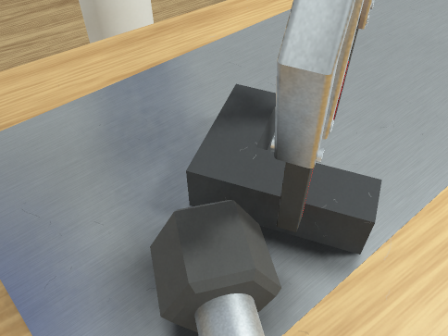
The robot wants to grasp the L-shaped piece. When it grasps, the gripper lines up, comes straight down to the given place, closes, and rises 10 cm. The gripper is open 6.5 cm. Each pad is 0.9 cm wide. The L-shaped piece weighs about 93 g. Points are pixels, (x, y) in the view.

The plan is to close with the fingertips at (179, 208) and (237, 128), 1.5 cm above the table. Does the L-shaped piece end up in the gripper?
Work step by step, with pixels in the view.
Way in: a finger hits the L-shaped piece at (231, 109).
Answer: No.
